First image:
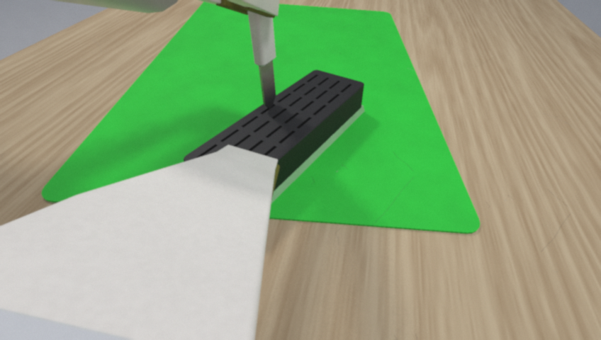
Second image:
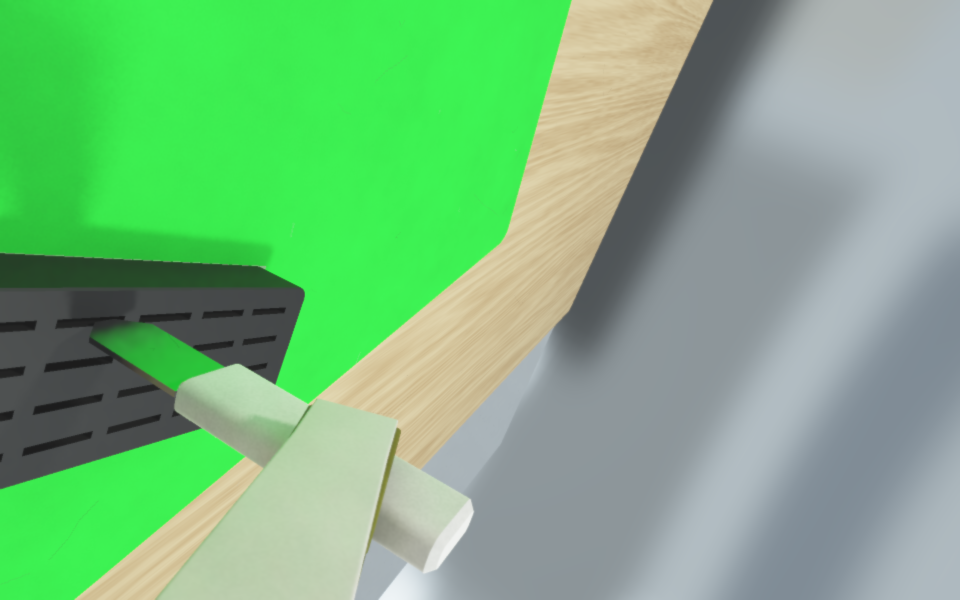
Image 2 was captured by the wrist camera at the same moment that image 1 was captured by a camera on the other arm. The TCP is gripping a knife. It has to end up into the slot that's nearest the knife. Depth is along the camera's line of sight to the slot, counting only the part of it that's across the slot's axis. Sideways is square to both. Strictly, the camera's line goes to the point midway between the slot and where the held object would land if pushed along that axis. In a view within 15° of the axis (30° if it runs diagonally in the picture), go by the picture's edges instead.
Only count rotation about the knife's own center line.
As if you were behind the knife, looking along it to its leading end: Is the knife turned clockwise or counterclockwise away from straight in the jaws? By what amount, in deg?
clockwise, 2°

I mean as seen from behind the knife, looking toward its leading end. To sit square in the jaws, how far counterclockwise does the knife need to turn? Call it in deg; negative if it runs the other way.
2
